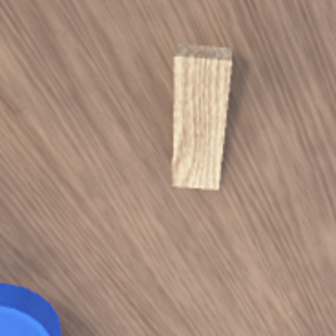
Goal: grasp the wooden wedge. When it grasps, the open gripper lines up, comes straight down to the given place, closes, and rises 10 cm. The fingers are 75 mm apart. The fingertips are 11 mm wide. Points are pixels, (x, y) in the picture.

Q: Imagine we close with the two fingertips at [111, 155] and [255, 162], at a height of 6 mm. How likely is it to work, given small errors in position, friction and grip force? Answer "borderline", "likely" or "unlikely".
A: borderline
